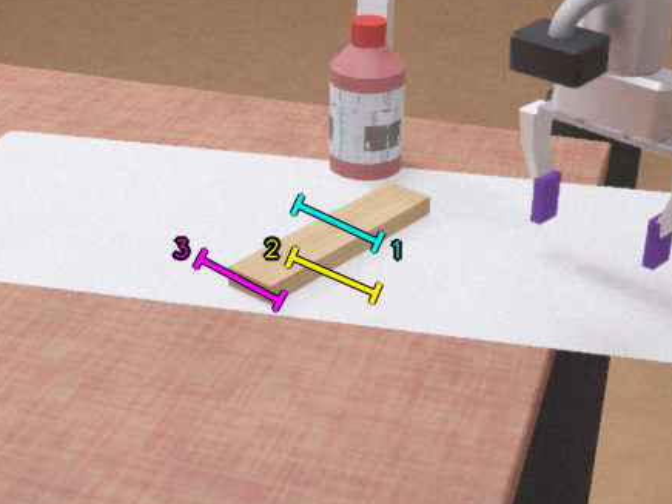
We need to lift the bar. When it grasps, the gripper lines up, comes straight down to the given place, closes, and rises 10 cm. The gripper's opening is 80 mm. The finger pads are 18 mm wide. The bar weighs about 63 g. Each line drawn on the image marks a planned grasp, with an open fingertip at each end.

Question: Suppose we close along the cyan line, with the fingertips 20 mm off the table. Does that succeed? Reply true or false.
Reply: false
